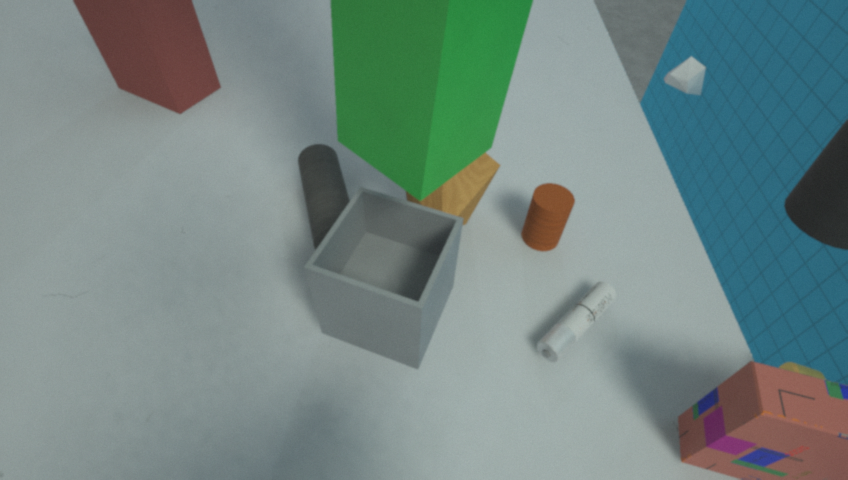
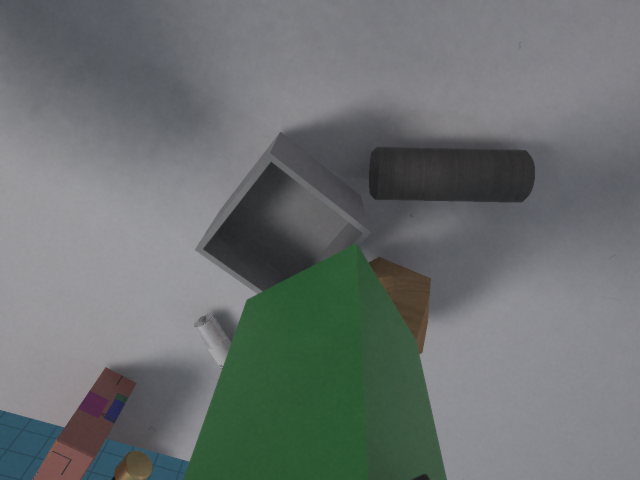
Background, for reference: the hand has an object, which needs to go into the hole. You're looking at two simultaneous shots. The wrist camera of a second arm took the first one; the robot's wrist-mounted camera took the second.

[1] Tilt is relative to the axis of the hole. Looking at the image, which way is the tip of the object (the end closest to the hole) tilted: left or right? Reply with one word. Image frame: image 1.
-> left
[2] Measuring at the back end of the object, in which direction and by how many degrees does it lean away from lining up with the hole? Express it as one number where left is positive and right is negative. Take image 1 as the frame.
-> -4°
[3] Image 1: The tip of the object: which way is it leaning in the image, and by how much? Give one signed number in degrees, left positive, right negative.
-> 4°
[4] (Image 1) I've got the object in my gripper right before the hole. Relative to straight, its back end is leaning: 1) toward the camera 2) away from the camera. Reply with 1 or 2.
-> 1
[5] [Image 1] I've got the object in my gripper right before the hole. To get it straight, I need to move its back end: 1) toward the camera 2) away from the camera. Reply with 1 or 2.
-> 2
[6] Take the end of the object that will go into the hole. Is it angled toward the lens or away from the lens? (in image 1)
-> Away from the lens
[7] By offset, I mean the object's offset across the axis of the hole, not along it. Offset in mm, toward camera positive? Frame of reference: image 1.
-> -20.3 mm
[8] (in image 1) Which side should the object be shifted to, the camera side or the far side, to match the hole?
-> The camera side, 20.3 mm.
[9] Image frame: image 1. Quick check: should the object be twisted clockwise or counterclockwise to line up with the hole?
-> counterclockwise
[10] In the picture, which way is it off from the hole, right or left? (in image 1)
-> right
